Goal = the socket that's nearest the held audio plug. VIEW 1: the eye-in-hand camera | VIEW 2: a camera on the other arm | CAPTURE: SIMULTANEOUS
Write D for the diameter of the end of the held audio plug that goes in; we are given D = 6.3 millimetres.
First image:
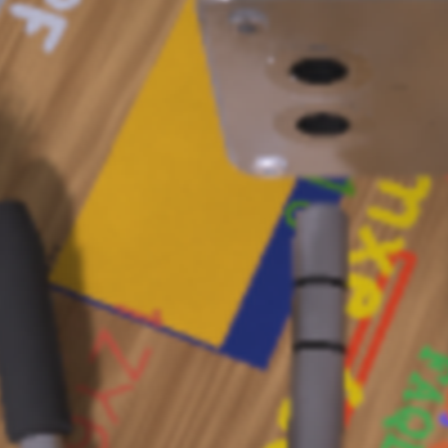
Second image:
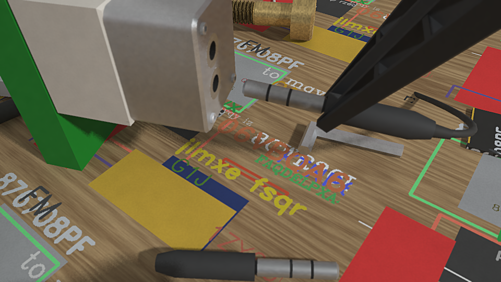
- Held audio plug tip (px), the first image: x=323, y=209
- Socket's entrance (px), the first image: x=323, y=124
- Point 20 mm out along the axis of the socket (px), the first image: x=321, y=282
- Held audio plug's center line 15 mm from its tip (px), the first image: x=318, y=334
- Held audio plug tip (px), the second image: x=244, y=87
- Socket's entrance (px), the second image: x=215, y=83
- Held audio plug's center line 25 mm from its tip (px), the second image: x=311, y=102
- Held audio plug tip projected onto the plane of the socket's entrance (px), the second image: x=215, y=82
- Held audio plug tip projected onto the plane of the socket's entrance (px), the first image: x=324, y=124

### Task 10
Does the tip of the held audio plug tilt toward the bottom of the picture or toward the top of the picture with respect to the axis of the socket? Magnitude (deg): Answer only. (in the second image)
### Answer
Up, 4°

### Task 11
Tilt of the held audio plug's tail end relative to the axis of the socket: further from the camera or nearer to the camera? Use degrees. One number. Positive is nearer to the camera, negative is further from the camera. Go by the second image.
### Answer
-2

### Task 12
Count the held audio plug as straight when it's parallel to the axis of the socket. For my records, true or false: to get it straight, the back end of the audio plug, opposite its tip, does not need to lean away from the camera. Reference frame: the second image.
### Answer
True

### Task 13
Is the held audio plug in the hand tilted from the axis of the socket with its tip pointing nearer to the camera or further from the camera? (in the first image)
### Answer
Nearer

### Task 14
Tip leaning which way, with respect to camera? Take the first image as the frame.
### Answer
Toward the camera.
